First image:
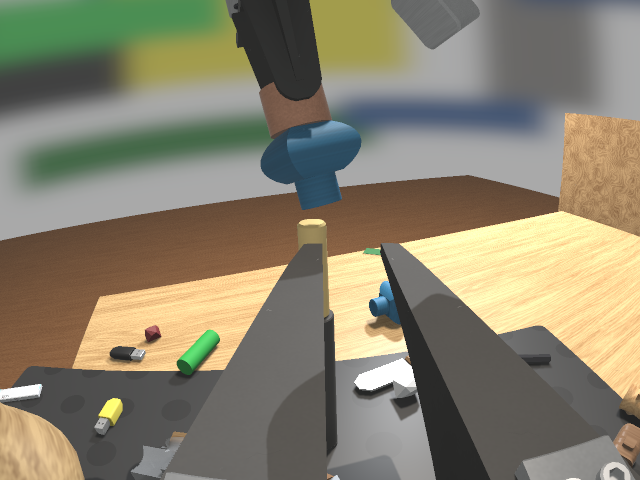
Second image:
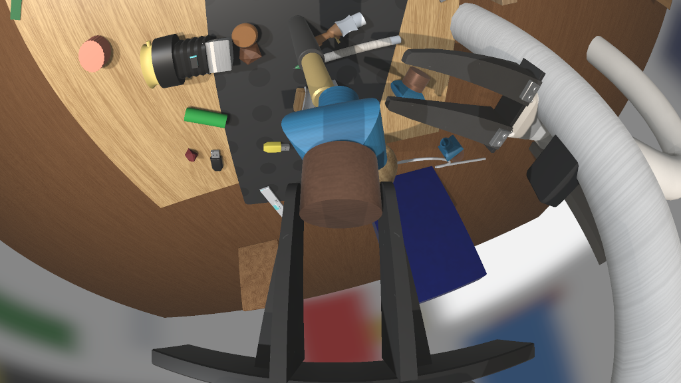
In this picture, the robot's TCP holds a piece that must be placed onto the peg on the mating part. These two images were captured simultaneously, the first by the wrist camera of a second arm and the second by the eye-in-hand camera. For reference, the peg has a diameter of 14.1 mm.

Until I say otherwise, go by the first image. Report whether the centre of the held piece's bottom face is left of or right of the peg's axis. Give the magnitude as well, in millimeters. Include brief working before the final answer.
Leading end at [321, 204], peg at [311, 222]
Gap along the axis ≈ 9.3 mm
Pushed straight on, it lands at [322, 223]
Its miss has a component of 11.3 px right
Scale that way ≈ 2.1 px/mm
Offset = 11.3 / 2.1 = 5.4 mm
Answer: 5.4 mm right

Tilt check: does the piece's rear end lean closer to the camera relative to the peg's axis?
no

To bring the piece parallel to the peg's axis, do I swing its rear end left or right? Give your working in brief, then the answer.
Leading end at [321, 204]
30 mm back along its center line: [305, 142]
If it were straight, that would be at [319, 139]
The difference has a component of 14.1 px left
At about 2.2 px/mm, that's 14.1 / 2.2 = 6.4 mm
Its rear end leans asin(6.4 / 30) = 12° that way, so its leading end points right
Answer: right

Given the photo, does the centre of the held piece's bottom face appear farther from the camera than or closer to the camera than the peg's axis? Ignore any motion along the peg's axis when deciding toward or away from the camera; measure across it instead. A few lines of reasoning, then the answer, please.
The first image: leading end at [321, 204], peg at [311, 222]
The second image: leading end at [338, 100], peg at [325, 99]
Let g be the gap along the axis, d the offset away from the first image's camera, and s the offset to the right in the first image
s ≈ 5.4 mm
In the first image it looks 7.9 mm out along the axis: 0.96 g + 0.28 d = 7.9
In the second image it looks 5.8 mm across the axis (right is positive): -0.89 d + 0.45 s = 5.8
Solving: g = 9.3 mm, d = -3.8 mm
Answer: closer
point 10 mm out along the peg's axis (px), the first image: [310, 201]
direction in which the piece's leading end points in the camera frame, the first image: [0.26, 0.95, 0.15]
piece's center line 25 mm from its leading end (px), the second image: [339, 141]
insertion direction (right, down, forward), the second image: [-0.23, -0.79, 0.57]
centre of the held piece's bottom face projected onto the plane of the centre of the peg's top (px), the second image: [334, 91]
